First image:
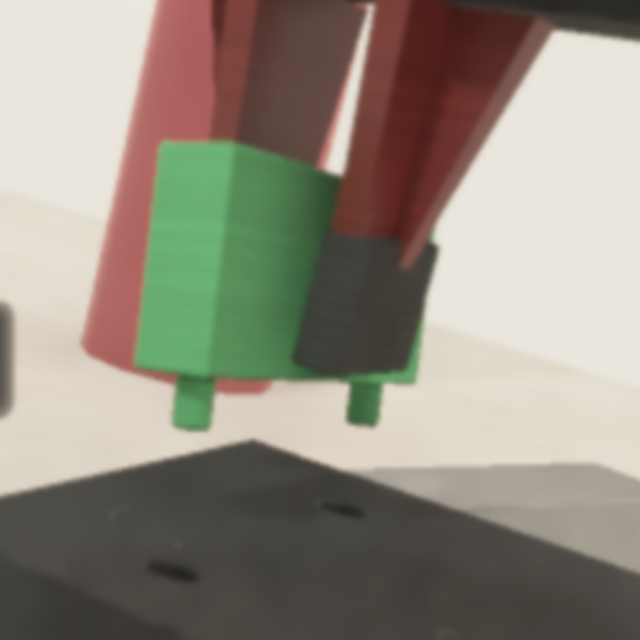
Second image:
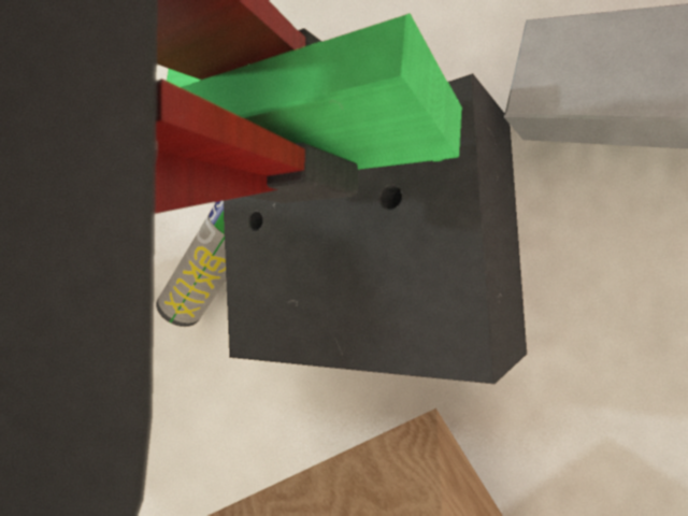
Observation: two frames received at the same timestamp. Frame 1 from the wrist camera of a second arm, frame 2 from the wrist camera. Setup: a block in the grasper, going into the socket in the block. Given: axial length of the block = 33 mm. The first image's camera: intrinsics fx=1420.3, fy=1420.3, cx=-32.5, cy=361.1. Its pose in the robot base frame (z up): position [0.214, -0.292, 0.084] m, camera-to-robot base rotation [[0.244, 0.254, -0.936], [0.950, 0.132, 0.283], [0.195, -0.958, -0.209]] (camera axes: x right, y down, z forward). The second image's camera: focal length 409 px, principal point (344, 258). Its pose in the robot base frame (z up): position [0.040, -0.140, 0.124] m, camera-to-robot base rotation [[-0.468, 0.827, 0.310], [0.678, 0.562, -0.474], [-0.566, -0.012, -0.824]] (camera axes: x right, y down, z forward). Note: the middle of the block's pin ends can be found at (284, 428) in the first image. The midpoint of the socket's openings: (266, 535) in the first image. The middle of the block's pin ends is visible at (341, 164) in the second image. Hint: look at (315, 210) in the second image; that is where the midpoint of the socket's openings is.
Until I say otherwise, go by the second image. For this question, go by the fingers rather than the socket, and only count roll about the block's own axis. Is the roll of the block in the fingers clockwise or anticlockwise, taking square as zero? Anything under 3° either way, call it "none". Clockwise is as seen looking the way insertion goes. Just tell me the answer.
none
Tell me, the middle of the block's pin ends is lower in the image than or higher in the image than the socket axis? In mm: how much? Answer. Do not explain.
13.0 mm higher
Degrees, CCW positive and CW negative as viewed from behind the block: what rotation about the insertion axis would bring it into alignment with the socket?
4°
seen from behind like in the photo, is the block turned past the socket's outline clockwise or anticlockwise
clockwise
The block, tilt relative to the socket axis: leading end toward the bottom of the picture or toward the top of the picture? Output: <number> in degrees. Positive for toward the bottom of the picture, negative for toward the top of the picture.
10
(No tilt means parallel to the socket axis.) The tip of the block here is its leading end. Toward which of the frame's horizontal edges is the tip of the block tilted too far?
Toward the bottom edge
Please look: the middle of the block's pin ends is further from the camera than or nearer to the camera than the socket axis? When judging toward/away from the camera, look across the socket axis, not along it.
Nearer
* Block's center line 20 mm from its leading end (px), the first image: (302, 276)
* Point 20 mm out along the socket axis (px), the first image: (307, 377)
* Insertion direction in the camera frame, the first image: [-0.20, 0.96, 0.21]
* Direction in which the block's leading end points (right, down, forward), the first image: [-0.11, 0.99, 0.06]
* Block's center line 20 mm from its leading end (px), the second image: (289, 126)
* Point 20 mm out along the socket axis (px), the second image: (262, 201)
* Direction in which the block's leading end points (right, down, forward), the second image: [0.51, 0.18, 0.84]
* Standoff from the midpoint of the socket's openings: 9.6 mm
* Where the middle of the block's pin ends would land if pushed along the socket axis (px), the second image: (363, 171)
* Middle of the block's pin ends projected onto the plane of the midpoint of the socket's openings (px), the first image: (266, 496)
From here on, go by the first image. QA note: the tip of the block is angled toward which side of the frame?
Right
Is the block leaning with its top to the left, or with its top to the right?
Top to the left
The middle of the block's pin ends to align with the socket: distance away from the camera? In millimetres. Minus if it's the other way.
-18.0
